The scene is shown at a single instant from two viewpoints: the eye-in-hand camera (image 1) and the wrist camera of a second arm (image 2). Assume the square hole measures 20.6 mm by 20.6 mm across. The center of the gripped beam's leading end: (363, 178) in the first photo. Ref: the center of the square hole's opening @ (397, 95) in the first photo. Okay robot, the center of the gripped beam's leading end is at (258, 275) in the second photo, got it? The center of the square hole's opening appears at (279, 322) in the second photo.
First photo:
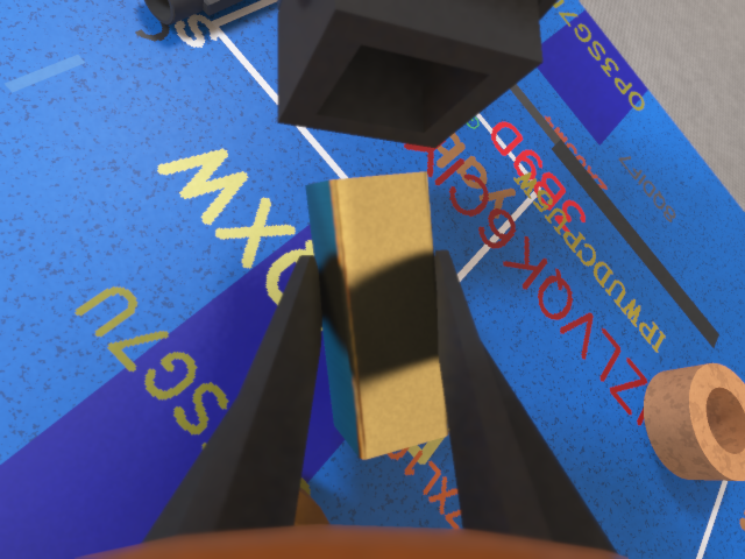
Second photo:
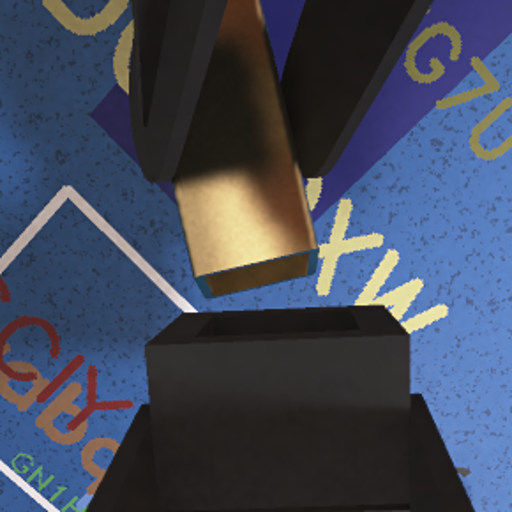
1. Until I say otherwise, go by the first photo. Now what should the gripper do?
Swing the gripped beam's tail end 4 degrees to the left and 19 degrees nearer to the camera, pivoting on its leading end. Twist it 3 degrees clockwise, as seen from its tail end. Move the gripped beam 6.6 mm to the right and 24.1 mm nearer to the camera. Then push it straight in.
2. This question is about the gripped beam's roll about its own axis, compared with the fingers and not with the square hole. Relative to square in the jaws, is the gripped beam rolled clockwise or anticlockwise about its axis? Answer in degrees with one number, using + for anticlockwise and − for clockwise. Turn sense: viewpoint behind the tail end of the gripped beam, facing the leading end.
-23
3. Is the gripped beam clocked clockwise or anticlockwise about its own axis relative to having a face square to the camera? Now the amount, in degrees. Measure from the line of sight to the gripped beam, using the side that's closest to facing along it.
clockwise, 20 degrees
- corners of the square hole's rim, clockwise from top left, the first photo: (360, 44), (489, 74), (424, 132), (316, 114)
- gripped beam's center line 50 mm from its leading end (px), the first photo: (387, 411)
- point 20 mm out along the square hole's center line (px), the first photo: (402, 217)
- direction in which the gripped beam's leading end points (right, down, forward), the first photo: [-0.10, -0.98, -0.16]
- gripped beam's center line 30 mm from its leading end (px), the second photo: (217, 100)
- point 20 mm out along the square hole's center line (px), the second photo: (272, 168)
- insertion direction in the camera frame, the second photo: [0.05, 0.96, 0.26]
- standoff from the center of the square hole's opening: 4.5 mm
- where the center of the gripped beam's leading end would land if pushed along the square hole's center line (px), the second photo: (260, 303)
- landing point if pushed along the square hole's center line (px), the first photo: (362, 157)
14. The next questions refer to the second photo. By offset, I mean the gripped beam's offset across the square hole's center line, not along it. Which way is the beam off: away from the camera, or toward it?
away
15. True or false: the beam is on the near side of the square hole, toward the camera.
False
